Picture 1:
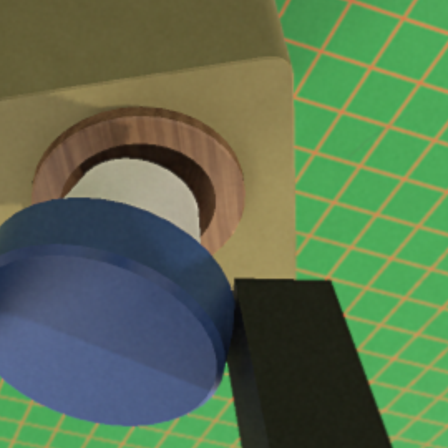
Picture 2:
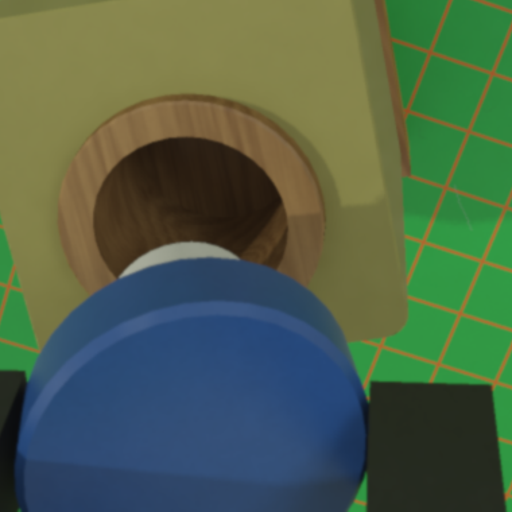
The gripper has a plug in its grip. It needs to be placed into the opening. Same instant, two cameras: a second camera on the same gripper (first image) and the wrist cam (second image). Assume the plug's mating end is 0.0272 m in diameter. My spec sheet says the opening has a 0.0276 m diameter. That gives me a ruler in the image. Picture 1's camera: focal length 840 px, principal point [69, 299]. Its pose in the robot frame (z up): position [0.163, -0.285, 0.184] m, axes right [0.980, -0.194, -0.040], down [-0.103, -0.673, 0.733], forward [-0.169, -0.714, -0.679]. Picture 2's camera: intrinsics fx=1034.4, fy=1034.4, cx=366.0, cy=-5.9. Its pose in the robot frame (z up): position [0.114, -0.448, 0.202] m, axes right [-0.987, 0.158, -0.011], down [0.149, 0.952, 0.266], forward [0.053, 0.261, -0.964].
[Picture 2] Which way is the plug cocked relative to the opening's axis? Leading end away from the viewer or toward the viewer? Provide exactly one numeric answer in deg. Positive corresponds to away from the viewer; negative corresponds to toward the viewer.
5

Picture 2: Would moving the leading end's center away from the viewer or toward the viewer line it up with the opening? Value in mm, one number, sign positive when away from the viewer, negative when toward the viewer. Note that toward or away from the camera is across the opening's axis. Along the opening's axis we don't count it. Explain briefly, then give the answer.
Picture 2: leading end at [184, 311], opening at [190, 227]
Picture 1: leading end at [136, 209], opening at [137, 206]
Let g be the gap along the axis, d the offset away from picture 2's camera, and s the offset to the right in picture 2
s ≈ 3.0 mm
In picture 2 it looks 10.6 mm out along the axis: 0.5 g + 0.87 d - 0.02 s = 10.6
In picture 1 it looks 0.4 mm out along the axis: 0.65 g - 0.7 d - 0.28 s = 0.4
Solving: g = 9.3 mm, d = 6.9 mm
Answer: -6.9

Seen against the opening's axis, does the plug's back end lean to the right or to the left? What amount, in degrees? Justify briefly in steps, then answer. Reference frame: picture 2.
Leading end at [184, 311]
30 mm back along its center line: [200, 463]
If it were straight, that would be at [133, 470]
The difference has a component of 61.5 px to the right
At about 9.39 px/mm, that's 61.5 / 9.39 = 6.5 mm
Its back end leans asin(6.5 / 30) = 13° that way, so its leading end points to the left
Answer: Right, 13 degrees

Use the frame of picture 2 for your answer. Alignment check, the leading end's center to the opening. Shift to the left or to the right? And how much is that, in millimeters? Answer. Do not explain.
Left, 3.0 mm
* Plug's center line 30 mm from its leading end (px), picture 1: [88, 347]
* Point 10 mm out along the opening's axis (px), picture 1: [138, 245]
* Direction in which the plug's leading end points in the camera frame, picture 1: [0.27, -0.72, 0.64]
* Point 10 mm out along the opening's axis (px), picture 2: [177, 263]
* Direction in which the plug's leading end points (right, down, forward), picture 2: [-0.22, -0.25, 0.94]
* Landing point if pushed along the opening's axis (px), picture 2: [196, 274]
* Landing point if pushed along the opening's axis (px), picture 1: [135, 173]
